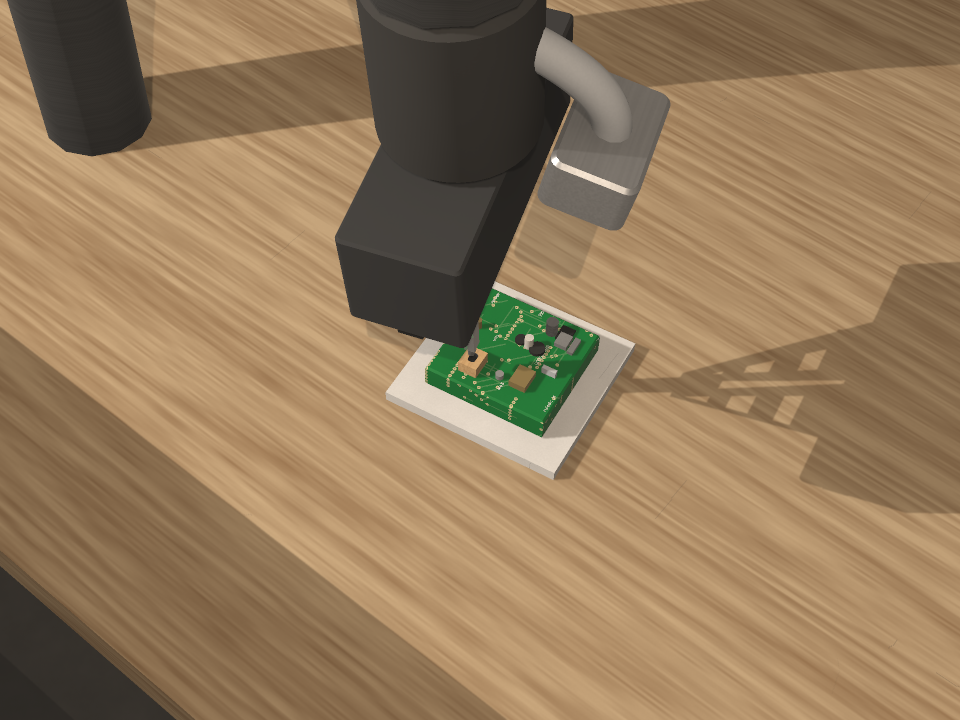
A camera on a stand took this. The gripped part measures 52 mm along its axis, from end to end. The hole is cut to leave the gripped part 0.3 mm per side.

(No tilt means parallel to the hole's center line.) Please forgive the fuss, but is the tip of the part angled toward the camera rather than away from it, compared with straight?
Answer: No
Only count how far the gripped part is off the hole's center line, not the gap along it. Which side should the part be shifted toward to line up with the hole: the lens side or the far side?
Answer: the far side
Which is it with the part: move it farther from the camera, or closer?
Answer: Move it farther from the camera, 3.9 mm.
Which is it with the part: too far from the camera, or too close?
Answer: Too close to the camera, 3.9 mm.
